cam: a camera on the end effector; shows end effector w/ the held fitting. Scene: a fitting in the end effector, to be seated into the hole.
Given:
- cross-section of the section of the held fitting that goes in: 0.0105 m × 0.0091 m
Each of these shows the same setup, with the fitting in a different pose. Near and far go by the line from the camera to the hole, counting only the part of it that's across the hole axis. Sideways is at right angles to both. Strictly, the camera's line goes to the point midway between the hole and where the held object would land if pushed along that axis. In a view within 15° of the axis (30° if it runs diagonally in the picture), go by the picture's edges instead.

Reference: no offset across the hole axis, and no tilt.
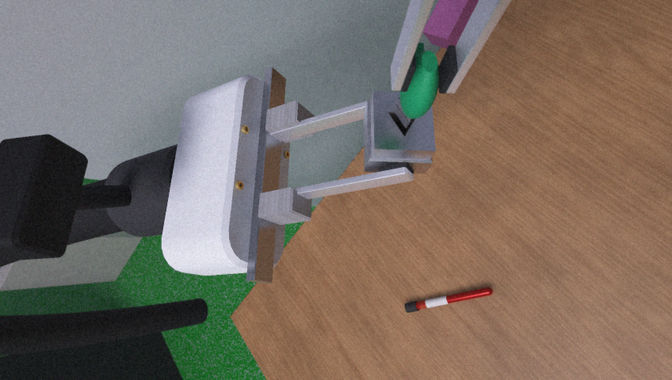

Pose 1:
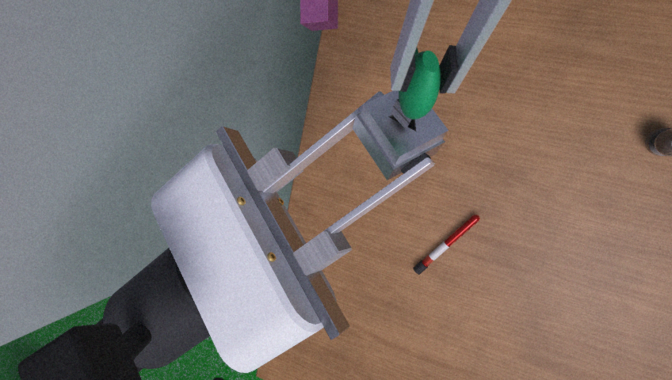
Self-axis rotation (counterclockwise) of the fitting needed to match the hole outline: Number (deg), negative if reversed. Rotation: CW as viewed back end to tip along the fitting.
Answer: 22.6
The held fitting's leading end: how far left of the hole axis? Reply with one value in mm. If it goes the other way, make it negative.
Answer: 1
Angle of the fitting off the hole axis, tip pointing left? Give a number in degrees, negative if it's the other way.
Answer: 0.0
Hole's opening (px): (406, 117)

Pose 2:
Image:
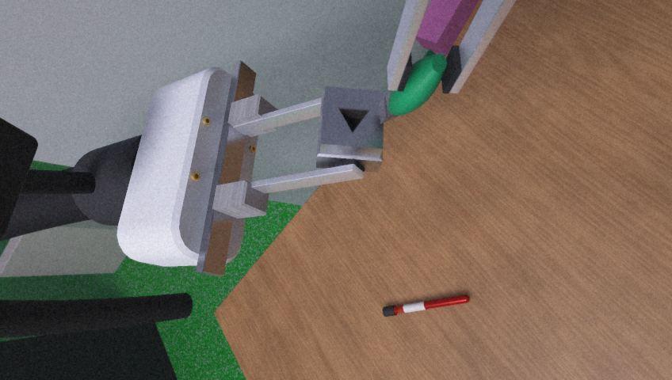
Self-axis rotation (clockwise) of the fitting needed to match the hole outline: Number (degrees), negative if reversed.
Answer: -24.1
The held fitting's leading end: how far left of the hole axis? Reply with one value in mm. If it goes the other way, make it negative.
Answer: -14
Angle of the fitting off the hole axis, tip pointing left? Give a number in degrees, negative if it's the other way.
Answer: 18.9
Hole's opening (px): (353, 116)

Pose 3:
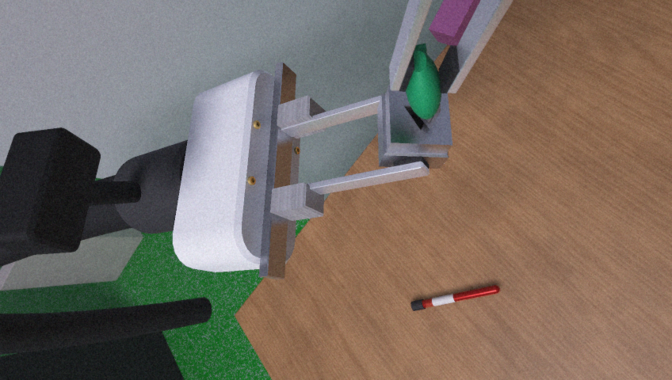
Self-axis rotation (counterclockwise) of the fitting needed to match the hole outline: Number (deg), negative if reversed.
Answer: 0.0
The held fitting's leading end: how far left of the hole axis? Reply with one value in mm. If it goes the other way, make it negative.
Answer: -5
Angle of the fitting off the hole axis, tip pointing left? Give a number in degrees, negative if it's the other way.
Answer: -20.5
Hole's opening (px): (419, 114)

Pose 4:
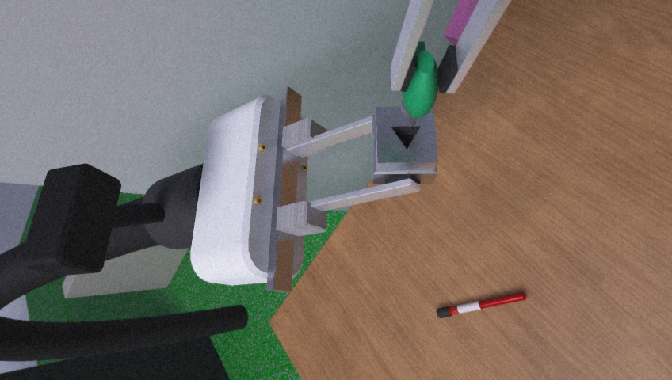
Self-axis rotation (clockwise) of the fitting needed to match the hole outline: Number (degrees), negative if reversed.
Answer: 0.0
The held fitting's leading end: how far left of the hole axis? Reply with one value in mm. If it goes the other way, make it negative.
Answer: -1
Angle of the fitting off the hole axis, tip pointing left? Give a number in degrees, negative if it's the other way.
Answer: -0.2
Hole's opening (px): (406, 133)

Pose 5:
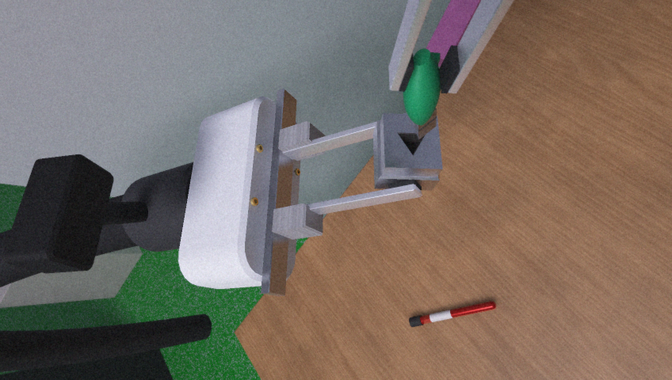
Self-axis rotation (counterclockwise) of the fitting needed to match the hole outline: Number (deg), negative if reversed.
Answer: 20.4
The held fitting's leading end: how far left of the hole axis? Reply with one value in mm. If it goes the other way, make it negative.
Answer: -2
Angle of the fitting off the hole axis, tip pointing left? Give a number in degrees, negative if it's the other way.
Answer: -18.3
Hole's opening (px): (412, 140)
